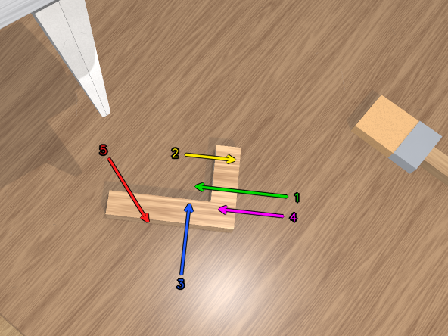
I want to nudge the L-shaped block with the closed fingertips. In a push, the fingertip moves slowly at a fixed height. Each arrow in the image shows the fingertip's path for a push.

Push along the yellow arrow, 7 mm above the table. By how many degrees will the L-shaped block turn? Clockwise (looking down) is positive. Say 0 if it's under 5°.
17
